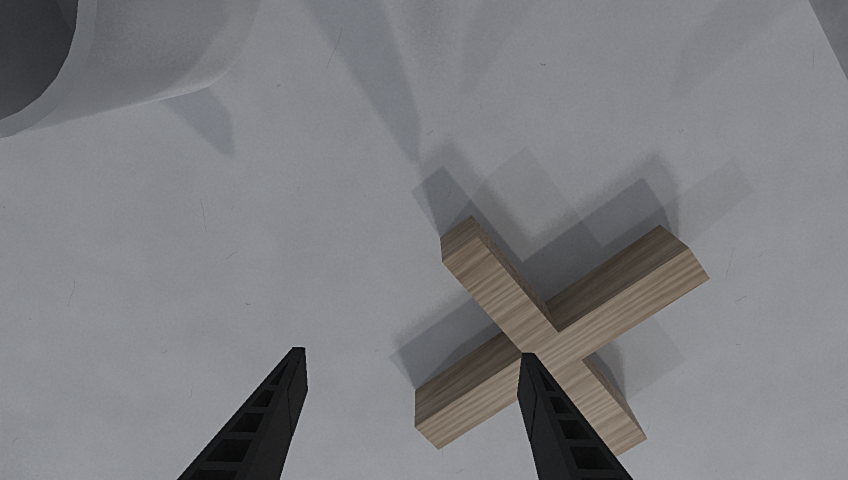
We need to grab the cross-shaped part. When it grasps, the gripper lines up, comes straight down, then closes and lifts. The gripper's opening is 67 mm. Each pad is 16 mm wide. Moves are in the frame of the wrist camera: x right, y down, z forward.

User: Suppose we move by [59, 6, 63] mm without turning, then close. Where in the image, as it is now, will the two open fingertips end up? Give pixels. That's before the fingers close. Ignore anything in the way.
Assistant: [474, 347] and [626, 351]

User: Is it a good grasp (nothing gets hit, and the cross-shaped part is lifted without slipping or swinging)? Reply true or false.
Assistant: true
